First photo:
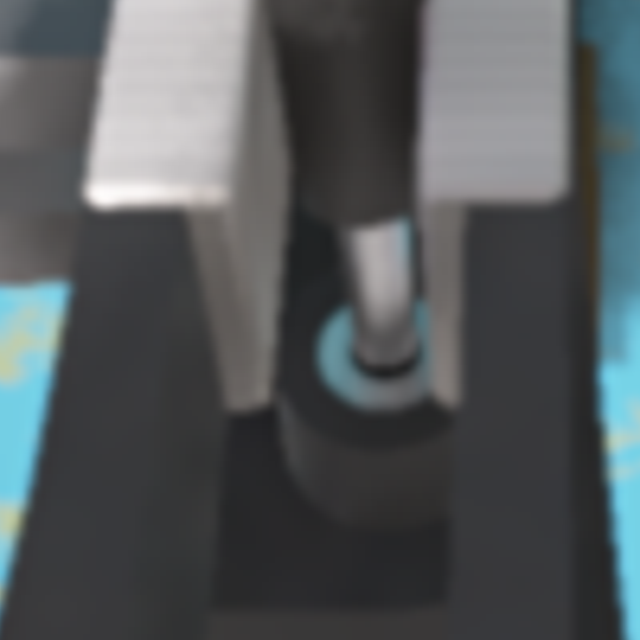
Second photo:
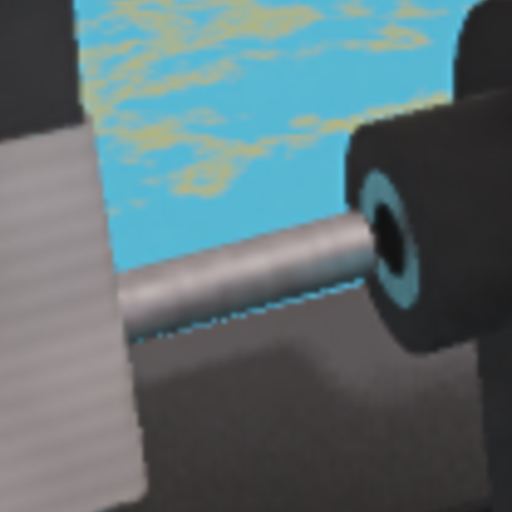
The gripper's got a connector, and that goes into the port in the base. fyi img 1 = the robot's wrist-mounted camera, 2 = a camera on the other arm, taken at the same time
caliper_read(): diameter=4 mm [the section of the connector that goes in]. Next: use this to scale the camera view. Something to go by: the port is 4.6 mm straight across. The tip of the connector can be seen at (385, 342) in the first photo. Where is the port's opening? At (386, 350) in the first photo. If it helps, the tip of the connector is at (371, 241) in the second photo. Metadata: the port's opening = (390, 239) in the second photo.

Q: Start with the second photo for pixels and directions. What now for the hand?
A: It's lined up and straight, so push it straight in.
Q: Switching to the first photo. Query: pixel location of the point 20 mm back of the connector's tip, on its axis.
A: (364, 145)
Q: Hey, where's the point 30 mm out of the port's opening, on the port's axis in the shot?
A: (353, 40)
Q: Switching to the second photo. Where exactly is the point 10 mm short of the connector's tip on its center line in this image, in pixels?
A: (208, 285)
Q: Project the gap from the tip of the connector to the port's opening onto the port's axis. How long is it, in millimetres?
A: 1.2 mm
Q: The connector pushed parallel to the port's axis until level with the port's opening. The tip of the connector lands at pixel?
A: (389, 236)
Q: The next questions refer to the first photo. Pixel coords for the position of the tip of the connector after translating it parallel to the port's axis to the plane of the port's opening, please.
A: (386, 352)
